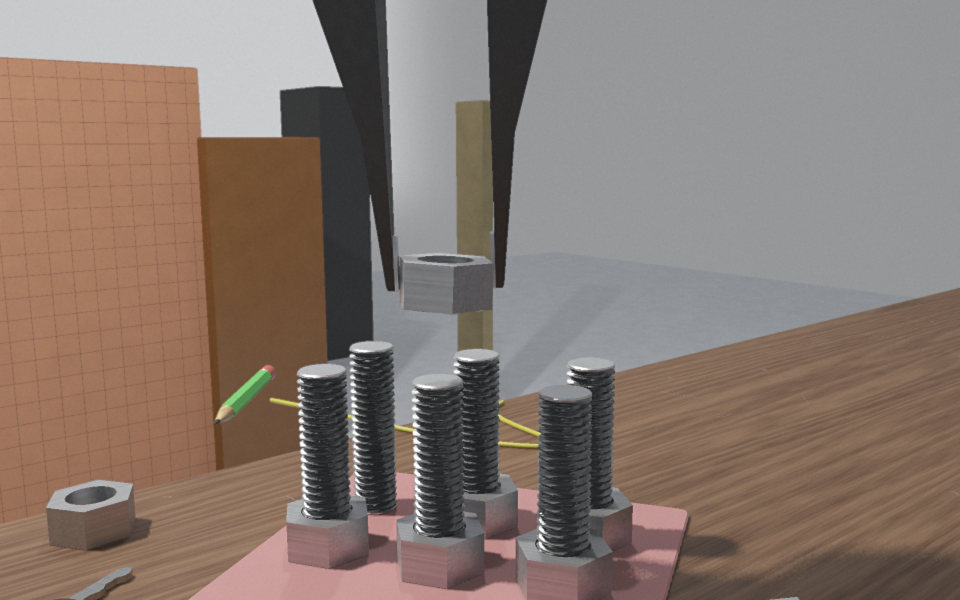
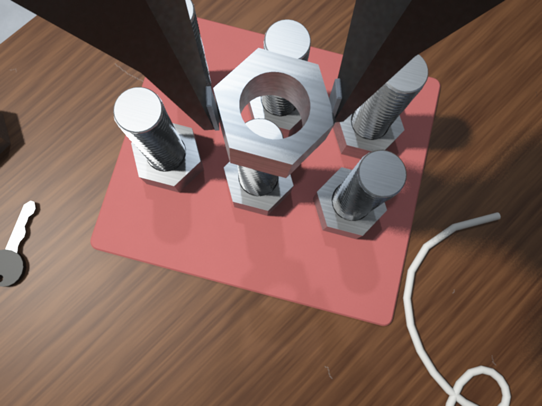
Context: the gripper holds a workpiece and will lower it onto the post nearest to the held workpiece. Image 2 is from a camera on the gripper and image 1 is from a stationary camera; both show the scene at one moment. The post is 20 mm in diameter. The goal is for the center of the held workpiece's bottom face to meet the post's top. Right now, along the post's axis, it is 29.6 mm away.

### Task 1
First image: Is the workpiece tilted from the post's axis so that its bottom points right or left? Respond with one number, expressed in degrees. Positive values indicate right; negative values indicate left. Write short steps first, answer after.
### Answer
Bottom at (444,305)
10 mm back along its center line: (445,278)
If it were straight, that would be at (444,278)
The difference has a component of 1.1 px right
At about 2.74 px/mm, that's 1.1 / 2.74 = 0.4 mm
Its top leans asin(0.4 / 10) = 2° that way, so its bottom points left
Answer: -2
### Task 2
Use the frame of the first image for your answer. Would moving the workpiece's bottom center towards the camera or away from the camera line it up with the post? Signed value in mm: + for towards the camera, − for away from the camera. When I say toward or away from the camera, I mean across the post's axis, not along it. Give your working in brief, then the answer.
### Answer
The first image: bottom at (444,305), post at (437,380)
The second image: bottom at (270,125), post at (259,141)
Let g be the gap along the axis, d the offset away from the first image's camera, and s the offset to the right in the first image
s ≈ 2.8 mm
In the first image it looks 27.4 mm out along the axis: 0.97 g + 0.26 d = 27.4
In the second image it looks 5.3 mm out along the axis: 0.31 g + 0.94 d + 0.14 s = 5.3
Solving: g = 29.5 mm, d = -4.5 mm
Answer: -4.5
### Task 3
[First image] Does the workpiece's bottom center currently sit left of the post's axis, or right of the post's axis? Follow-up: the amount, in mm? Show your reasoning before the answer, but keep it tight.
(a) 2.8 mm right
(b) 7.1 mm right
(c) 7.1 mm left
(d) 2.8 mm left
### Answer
Bottom at (444,305), post at (437,380)
Gap along the axis ≈ 29.6 mm
Pushed straight on, it lands at (445,383)
Its miss has a component of 7.5 px right
Scale that way ≈ 2.66 px/mm
Offset = 7.5 / 2.66 = 2.8 mm
Answer: a
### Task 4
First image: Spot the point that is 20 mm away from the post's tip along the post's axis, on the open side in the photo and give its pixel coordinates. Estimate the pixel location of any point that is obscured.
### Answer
(437,328)
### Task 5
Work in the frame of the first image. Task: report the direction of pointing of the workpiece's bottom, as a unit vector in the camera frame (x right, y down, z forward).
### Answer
[-0.04, 0.98, 0.17]
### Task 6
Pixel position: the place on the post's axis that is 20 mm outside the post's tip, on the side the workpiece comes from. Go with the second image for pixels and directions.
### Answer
(260,123)
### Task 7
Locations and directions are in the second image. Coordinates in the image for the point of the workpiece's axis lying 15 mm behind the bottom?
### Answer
(274,107)
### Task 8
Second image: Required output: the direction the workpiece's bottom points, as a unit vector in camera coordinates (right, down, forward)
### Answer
[-0.07, 0.18, 0.98]
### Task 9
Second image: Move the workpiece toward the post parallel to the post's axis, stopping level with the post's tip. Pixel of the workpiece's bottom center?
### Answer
(268,151)
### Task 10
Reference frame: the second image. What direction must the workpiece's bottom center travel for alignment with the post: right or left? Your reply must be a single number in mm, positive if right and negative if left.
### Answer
-3.6
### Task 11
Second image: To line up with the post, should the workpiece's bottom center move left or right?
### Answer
Left
